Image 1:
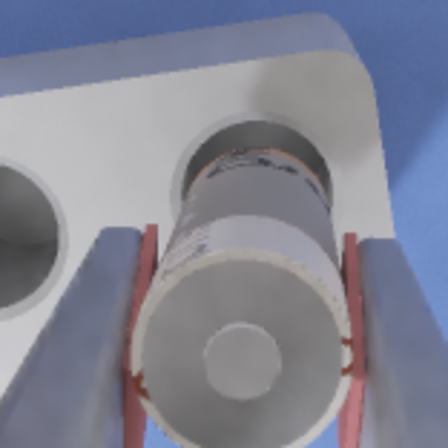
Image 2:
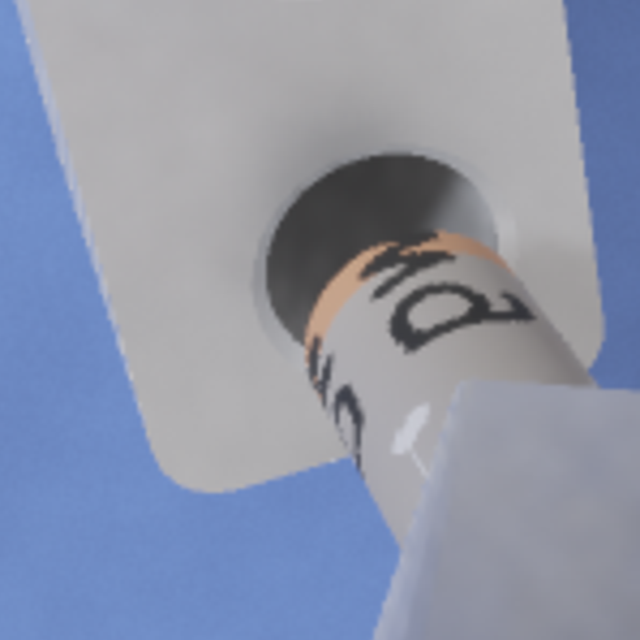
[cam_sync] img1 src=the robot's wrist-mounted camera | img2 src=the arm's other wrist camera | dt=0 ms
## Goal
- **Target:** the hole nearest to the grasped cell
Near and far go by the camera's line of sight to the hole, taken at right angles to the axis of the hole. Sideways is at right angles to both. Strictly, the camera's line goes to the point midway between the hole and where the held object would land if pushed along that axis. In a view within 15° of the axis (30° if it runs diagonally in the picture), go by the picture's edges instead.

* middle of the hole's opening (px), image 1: (257, 197)
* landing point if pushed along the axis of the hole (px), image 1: (257, 201)
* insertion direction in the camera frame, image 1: [-0.03, -0.17, 0.99]
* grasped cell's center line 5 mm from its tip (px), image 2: (432, 360)
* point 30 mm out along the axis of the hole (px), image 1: (255, 246)
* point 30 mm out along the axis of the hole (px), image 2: (479, 436)
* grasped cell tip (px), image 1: (256, 219)
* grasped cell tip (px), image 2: (415, 333)
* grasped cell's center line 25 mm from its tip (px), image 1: (253, 257)
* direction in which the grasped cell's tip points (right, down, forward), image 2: [-0.40, -0.47, 0.79]
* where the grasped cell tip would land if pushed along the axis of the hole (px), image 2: (382, 271)
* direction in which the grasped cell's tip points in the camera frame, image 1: [-0.02, -0.12, 0.99]
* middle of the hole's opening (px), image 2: (388, 270)
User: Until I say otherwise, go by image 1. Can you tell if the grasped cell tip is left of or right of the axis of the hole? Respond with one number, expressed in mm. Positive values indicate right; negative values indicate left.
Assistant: 0
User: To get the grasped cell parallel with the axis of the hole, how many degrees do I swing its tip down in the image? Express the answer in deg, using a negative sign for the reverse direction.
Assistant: -2
